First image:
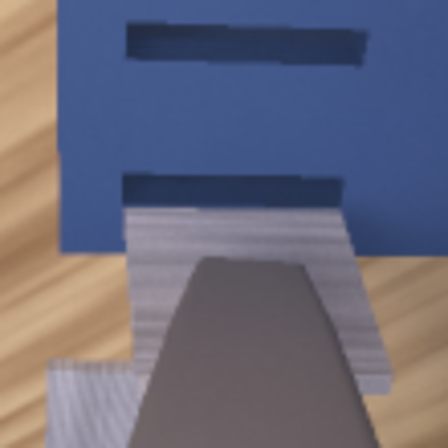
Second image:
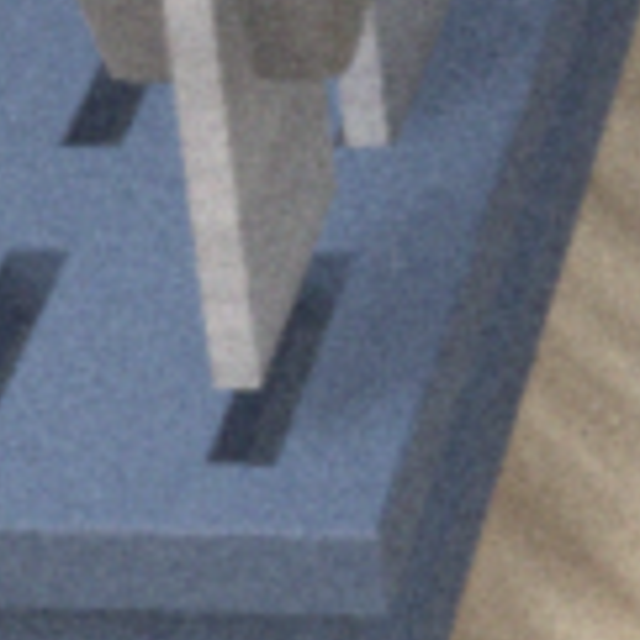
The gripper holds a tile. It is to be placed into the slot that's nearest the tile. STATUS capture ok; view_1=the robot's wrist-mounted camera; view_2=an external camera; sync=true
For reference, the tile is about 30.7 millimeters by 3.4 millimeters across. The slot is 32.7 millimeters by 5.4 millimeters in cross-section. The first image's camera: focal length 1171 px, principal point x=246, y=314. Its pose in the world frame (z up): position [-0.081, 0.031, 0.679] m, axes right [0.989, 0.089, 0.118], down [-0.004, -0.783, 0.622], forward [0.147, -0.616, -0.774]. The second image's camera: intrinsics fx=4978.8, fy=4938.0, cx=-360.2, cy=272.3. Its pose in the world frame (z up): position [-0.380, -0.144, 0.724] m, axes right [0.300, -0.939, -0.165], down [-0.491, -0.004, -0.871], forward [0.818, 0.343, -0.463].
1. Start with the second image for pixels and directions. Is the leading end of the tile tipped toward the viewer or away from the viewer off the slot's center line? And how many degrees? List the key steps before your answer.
Leading end at x=278, y=286
10 mm back along its center line: x=263, y=171
If it were straight, that would be at x=263, y=171
The difference has a component of 0.0 px away from the viewer
At about 6.14 px/mm, that's 0.0 / 6.14 = 0.0 mm
Its back end leans asin(0.0 / 10) = 0° that way
Answer: 0 deg
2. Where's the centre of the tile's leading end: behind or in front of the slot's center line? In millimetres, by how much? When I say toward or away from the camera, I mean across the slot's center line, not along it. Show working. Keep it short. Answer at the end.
The second image: leading end at x=278, y=286, slot at x=282, y=354
The first image: leading end at x=232, y=218, slot at x=233, y=190
Let g be the gap along the axis, d the offset away from the second image's camera, and s the offset to the right in the second image
s ≈ 0.3 mm
In the second image it looks 5.2 mm out along the axis: 0.87 g + 0.49 d = 5.2
In the first image it looks -0.9 mm across the axis (right is positive): 1.0 d = -0.9
Solving: g = 6.5 mm, d = -0.9 mm
Answer: 0.9 mm in front
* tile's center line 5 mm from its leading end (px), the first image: x=236, y=238
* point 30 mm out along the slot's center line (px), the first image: x=259, y=318
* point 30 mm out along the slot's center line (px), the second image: x=239, y=4
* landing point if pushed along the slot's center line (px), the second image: x=287, y=359
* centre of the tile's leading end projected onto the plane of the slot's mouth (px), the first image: x=228, y=193
